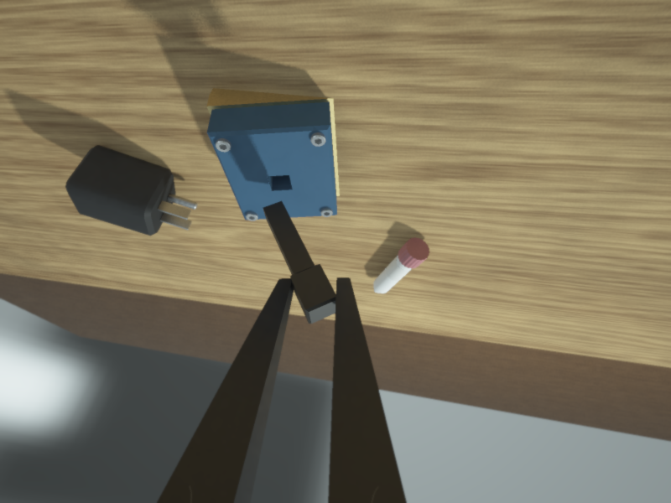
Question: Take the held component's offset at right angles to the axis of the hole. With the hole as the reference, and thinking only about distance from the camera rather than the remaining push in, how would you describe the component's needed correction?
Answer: Closer to the camera

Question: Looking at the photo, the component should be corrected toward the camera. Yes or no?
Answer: Yes

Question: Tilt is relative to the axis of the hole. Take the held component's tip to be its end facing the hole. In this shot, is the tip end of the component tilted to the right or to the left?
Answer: It's tilted to the left.

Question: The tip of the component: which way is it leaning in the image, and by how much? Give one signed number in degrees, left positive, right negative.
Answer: 22°

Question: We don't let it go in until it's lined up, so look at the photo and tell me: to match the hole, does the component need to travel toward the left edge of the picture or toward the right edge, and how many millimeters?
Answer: Toward the right edge, 2.0 mm

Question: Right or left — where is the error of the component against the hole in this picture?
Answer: Left

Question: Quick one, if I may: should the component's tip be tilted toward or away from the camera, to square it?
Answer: Toward
